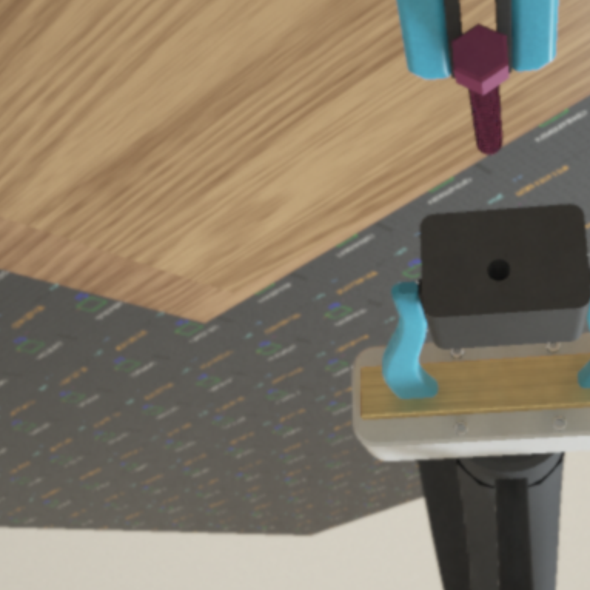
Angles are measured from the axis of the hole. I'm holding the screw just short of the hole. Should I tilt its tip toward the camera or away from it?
Toward the camera.
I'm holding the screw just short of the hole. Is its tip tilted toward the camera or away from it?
Away from the camera.
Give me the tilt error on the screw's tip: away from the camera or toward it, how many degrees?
Away from the camera, 9°
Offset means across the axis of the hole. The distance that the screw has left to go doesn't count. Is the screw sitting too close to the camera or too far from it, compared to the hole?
Too far
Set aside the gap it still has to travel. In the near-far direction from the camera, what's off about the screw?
It's too far from the camera.
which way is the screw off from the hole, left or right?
left
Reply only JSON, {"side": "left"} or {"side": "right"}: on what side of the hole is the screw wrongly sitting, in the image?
{"side": "left"}
